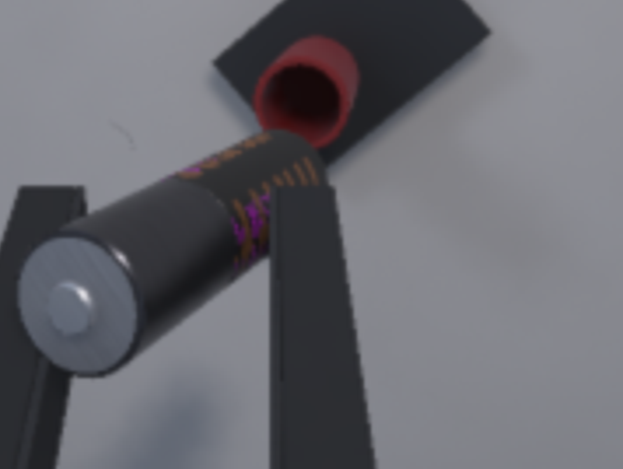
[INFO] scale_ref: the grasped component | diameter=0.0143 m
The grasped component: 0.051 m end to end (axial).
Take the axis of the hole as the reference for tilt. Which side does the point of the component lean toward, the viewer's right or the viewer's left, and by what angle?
The viewer's right, 15.1°

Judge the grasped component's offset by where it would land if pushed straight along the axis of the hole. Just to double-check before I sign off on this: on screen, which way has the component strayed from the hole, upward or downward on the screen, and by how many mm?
Downward, 2.5 mm

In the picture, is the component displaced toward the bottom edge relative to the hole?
Yes

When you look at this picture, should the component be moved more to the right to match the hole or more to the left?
left

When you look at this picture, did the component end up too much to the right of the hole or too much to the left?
right
